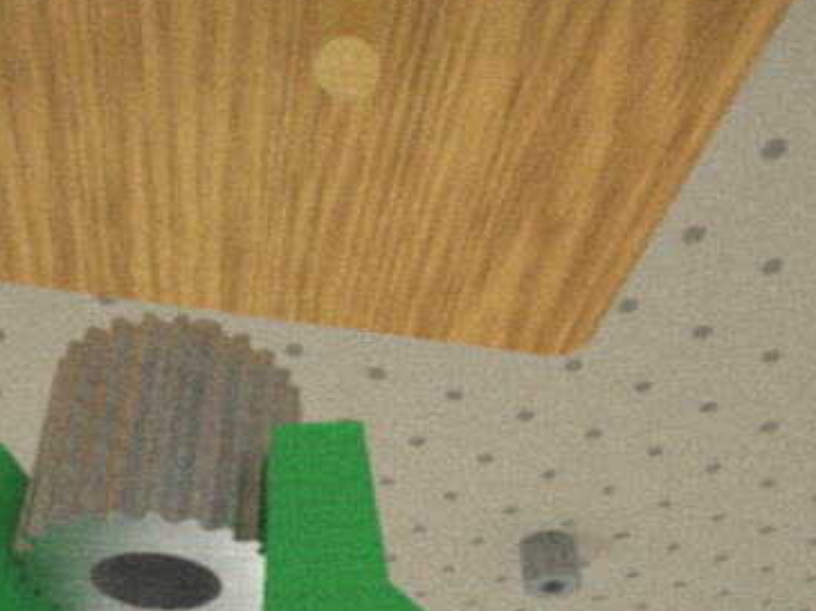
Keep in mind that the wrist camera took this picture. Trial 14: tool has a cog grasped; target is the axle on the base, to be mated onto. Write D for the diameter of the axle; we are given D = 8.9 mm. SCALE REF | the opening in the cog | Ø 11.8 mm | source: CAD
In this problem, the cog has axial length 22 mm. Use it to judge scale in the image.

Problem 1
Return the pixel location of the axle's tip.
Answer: [347, 69]
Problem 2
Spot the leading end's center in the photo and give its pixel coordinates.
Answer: [182, 399]
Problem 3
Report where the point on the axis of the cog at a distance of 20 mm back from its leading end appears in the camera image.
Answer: [159, 567]
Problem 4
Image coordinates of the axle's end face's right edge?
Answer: [379, 74]
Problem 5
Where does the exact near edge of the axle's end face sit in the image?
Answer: [351, 37]
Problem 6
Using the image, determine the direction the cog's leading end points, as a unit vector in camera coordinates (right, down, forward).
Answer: [-0.02, -0.86, 0.51]
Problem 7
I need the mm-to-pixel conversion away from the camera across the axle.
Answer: 7.1
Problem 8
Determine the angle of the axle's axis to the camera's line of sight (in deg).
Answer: 31°
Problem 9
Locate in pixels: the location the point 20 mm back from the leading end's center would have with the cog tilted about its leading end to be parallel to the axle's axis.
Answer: [160, 567]
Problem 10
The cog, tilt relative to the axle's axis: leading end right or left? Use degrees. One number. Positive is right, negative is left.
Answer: 0
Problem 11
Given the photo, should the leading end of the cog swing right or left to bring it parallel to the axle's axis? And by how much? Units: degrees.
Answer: 0°
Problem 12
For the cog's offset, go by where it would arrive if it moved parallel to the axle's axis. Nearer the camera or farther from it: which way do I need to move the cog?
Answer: Nearer the camera.
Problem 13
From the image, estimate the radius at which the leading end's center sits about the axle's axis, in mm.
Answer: 17 mm
